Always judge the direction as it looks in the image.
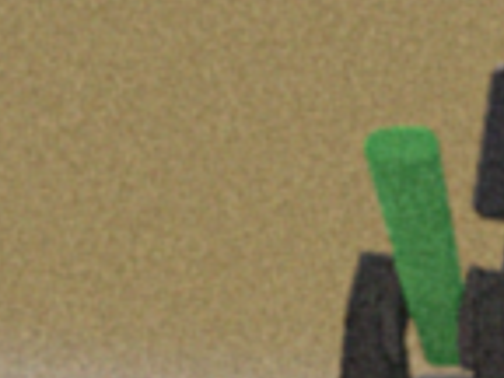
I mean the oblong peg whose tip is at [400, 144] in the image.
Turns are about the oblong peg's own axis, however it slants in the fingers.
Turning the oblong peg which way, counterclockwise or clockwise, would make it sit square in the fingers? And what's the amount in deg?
clockwise, 11.2°
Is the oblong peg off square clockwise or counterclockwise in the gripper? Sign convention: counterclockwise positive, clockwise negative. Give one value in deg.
11.2
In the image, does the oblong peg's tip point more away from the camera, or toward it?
toward
